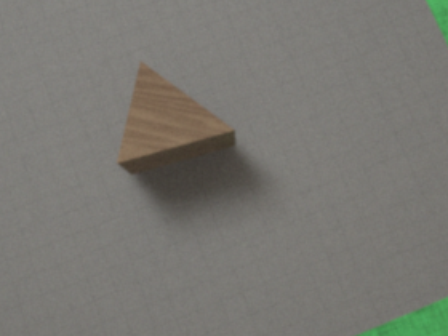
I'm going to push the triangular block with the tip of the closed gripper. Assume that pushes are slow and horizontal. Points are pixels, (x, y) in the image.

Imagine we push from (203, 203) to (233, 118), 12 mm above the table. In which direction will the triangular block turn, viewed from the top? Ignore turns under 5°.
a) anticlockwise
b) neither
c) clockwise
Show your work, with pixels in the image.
In the image, it goes mostly up.
The center of mass is at (168, 126).
The push's line passes right of the center of mass.
Pushing up, right of the center of mass, turns it counterclockwise.
Answer: a
